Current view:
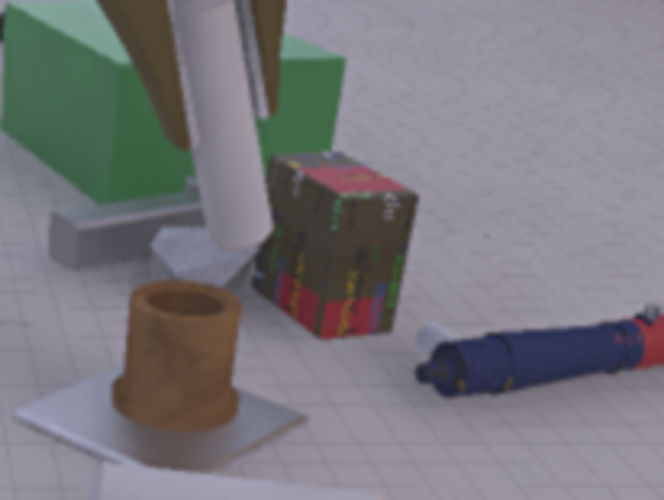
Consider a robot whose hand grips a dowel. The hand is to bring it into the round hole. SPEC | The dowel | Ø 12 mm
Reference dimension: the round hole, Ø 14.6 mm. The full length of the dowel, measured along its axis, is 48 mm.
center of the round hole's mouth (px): x=186, y=299
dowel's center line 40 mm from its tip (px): x=203, y=34
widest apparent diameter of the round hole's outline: 78 px
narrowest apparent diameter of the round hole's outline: 28 px
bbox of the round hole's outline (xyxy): [147, 284, 225, 313]
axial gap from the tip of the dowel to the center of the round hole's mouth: 8.3 mm
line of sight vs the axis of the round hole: 69 degrees

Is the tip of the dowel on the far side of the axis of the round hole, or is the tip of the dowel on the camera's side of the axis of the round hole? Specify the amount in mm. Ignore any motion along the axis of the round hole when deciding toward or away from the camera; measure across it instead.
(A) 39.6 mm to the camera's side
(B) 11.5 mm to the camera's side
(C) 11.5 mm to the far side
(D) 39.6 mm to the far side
C

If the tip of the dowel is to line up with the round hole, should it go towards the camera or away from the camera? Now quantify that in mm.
towards, 11.5 mm
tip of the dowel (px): x=242, y=241
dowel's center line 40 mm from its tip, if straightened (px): x=271, y=19
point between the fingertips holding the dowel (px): x=223, y=128
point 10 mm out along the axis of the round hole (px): x=192, y=247
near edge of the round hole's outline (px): x=183, y=313

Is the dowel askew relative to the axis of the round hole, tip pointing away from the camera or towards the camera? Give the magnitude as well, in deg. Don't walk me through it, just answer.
away, 10 degrees

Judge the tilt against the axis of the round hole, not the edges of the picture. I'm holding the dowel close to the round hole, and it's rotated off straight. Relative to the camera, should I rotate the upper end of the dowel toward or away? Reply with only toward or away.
away

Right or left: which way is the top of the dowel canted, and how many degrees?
Left, 16 degrees

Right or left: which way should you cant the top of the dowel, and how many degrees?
Right, 16 degrees
